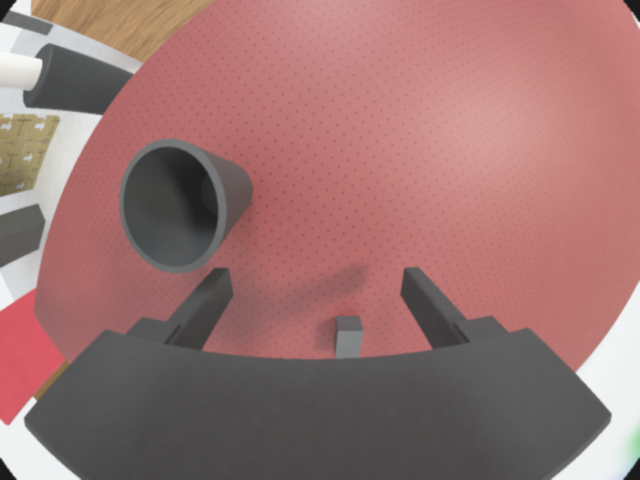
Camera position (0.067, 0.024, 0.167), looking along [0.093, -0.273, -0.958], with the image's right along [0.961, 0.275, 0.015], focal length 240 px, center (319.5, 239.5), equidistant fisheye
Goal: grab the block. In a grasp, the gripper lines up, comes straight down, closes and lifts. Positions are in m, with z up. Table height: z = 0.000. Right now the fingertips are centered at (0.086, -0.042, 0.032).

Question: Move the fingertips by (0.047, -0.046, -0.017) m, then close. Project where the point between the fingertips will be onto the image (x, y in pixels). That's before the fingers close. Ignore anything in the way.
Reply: (358, 334)

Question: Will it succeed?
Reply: Yes

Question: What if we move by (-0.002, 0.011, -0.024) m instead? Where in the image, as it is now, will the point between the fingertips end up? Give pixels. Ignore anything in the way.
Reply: (317, 252)
